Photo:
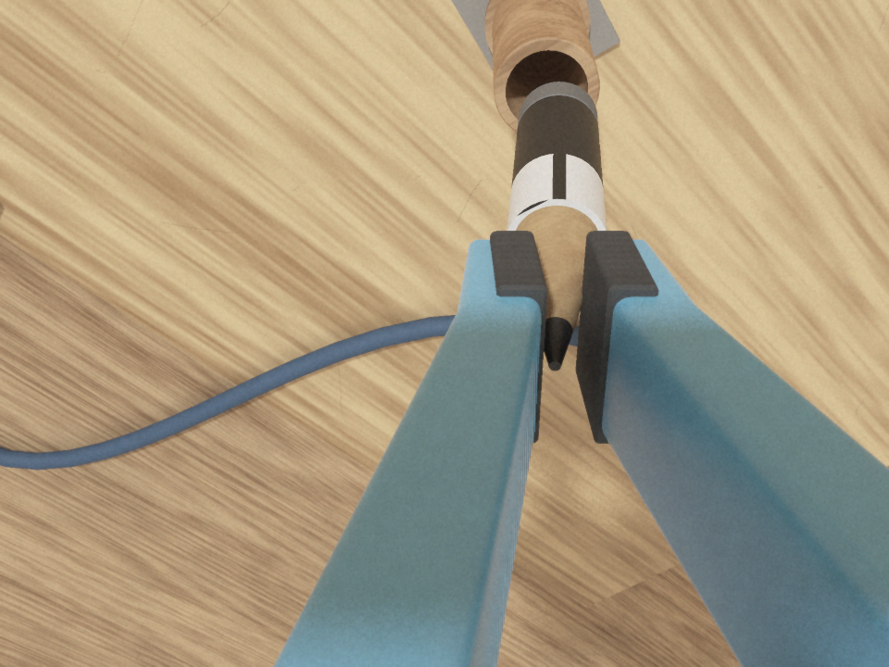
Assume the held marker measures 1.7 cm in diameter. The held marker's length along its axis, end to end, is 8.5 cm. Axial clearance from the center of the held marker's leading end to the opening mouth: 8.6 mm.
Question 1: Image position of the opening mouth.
[546, 90]
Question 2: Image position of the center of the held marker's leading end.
[557, 118]
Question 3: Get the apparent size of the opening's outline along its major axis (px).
84 px
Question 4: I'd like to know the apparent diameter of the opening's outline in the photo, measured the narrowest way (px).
77 px
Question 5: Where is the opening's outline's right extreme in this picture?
[587, 83]
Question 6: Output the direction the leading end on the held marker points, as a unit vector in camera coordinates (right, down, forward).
[0.11, -0.60, 0.79]
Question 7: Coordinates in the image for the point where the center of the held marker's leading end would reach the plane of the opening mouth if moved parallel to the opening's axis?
[555, 102]
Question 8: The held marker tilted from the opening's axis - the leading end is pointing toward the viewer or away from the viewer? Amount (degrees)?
Away, 2°
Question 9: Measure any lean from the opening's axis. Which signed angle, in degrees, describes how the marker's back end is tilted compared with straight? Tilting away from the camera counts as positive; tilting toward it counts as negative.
-2°
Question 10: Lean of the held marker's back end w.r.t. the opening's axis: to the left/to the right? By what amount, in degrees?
Left, 4°
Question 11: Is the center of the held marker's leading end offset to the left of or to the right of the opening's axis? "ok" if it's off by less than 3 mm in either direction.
ok
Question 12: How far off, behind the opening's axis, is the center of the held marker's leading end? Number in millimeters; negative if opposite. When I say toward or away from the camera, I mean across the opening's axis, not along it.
+3.0
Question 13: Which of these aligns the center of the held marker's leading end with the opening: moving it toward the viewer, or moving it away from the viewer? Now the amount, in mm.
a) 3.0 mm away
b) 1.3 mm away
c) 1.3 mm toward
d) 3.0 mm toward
d
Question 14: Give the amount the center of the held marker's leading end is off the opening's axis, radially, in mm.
3.3 mm
